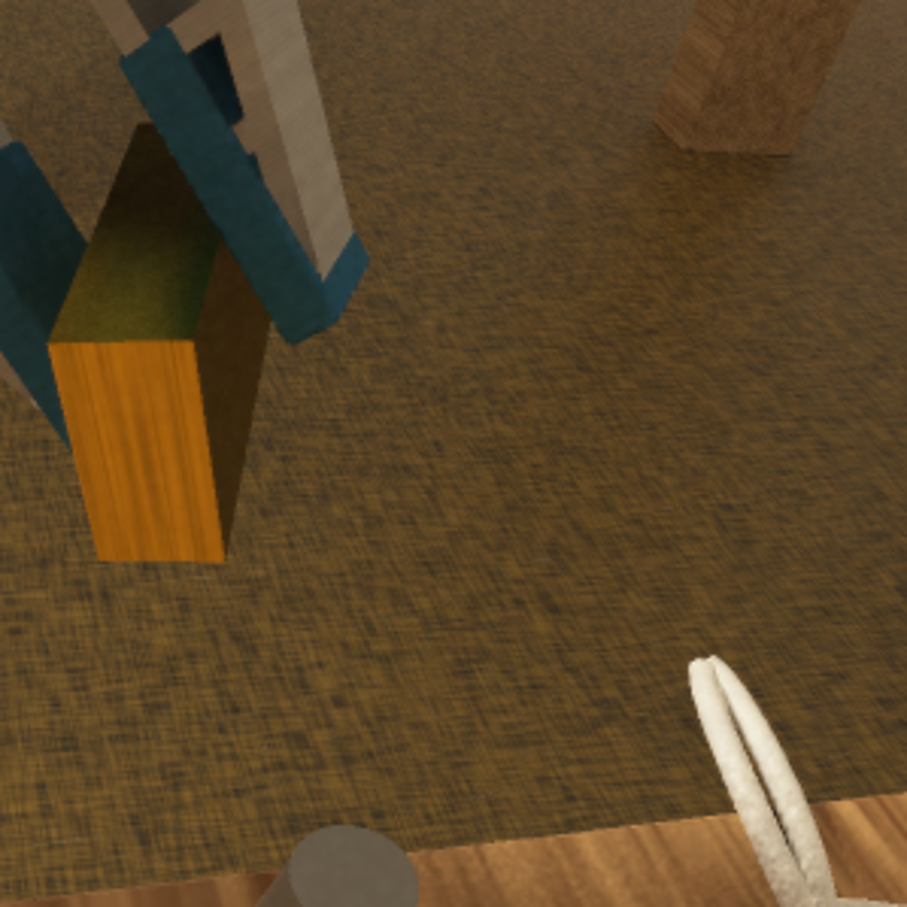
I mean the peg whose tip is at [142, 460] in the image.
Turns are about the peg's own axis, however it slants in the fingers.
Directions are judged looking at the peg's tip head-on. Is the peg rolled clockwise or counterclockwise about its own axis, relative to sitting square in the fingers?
clockwise
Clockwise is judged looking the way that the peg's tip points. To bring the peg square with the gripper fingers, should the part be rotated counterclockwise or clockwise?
clockwise
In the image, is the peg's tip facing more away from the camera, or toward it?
toward
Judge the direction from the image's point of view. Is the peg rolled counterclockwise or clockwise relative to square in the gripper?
clockwise
